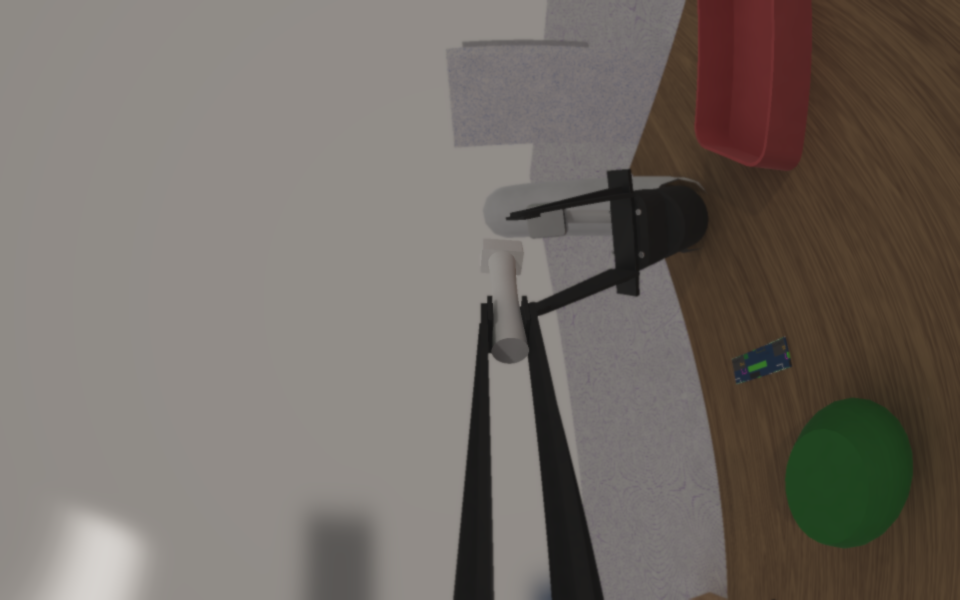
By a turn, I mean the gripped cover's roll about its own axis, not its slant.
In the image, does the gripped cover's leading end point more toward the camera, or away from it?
away
